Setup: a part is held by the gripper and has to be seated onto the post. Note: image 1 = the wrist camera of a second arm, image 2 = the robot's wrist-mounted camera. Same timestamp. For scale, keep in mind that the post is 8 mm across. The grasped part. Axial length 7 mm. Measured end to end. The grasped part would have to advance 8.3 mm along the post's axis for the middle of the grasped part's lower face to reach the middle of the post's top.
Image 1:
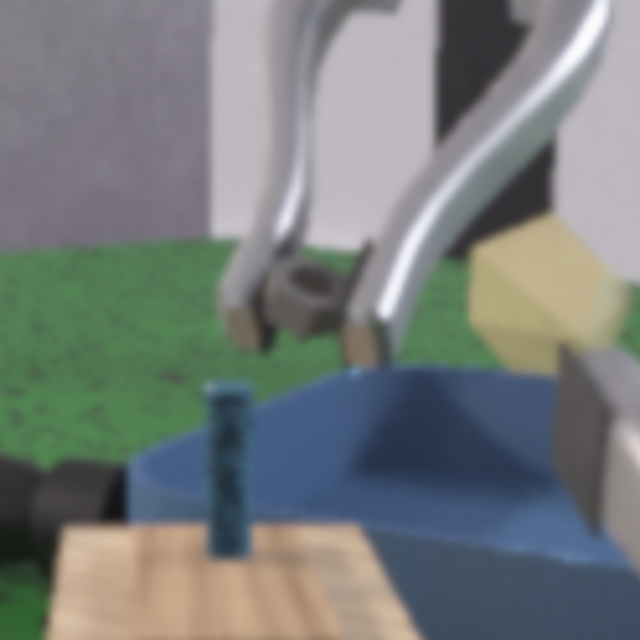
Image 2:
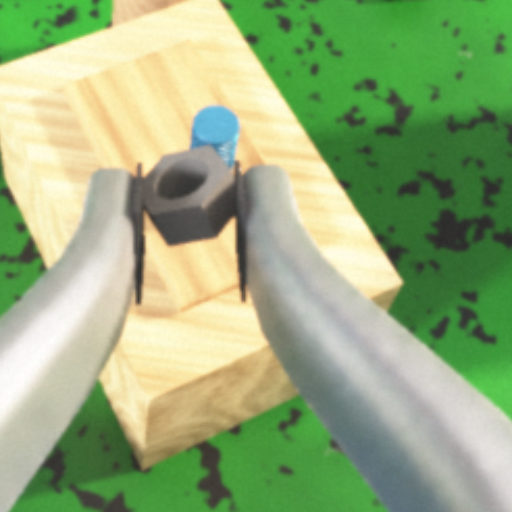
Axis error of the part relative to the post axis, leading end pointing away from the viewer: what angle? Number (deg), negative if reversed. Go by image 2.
-17

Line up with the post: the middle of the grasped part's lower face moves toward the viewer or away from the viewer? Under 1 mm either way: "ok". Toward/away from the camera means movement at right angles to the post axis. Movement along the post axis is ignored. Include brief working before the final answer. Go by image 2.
Image 2: leading end at (197, 212), post at (216, 123)
Image 1: leading end at (300, 314), post at (229, 385)
Let g be the gap along the axis, d the offset away from image 2's camera, and s the offset to the right in image 2
s ≈ -0.8 mm
In image 2 it looks -13.2 mm out along the axis: 0.56 g + 0.83 d = -13.2
In image 1 it looks 11.7 mm out along the axis: 0.98 g - 0.17 d + 0.1 s = 11.7
Solving: g = 8.3 mm, d = -21.5 mm
Final answer: Away

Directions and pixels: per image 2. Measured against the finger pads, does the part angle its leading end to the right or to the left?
Right

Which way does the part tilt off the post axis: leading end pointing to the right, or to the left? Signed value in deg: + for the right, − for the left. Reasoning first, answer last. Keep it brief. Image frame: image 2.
Leading end at (197, 212)
10 mm back along its center line: (173, 162)
If it were straight, that would be at (202, 177)
The difference has a component of 31.7 px to the left
At about 7.2 px/mm, that's 31.7 / 7.2 = 4.4 mm
Its upper end leans asin(4.4 / 10) = 26° that way, so its leading end points to the right
Final answer: +26
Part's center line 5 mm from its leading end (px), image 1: (309, 290)
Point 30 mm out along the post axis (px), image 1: (230, 188)
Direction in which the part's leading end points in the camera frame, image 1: [-0.24, 0.78, 0.57]
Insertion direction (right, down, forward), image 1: [0.00, 0.99, 0.14]
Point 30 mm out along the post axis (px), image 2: (234, 4)
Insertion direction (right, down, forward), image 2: [-0.05, 0.54, 0.84]
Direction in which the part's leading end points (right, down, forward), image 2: [0.35, 0.75, 0.56]
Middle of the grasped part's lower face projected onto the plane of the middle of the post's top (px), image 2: (194, 239)
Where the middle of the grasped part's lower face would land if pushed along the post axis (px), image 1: (300, 364)

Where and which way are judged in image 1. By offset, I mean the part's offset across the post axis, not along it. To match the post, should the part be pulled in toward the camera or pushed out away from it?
Pulled in

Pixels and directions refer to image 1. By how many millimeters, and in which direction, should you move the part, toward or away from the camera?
18.5 mm toward the camera

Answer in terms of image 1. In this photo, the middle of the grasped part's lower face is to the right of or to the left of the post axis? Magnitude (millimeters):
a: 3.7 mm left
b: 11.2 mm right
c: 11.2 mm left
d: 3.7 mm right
b

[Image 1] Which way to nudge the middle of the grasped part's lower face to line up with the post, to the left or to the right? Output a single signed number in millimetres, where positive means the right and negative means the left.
-11.2
